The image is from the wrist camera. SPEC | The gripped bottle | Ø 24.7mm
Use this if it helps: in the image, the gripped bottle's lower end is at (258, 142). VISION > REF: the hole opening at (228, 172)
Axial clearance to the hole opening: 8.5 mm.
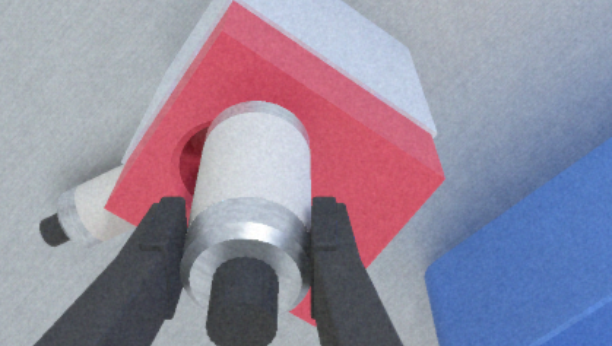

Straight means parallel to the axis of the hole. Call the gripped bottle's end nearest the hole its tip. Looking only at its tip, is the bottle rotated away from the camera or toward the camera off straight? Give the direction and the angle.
Toward the camera, 6°

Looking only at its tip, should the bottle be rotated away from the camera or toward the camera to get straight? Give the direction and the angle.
Away from the camera, 6°

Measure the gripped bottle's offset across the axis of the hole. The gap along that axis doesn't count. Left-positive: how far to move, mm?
5.8 mm

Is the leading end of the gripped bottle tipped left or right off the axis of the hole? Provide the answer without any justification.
left

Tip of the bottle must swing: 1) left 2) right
2

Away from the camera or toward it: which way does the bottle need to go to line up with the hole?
away

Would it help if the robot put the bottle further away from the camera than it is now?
Yes
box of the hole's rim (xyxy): [178, 126, 278, 216]
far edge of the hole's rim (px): (220, 215)
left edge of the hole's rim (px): (178, 163)
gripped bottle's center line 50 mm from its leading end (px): (245, 283)
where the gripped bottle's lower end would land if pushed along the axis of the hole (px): (260, 128)
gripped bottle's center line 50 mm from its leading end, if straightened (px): (240, 258)
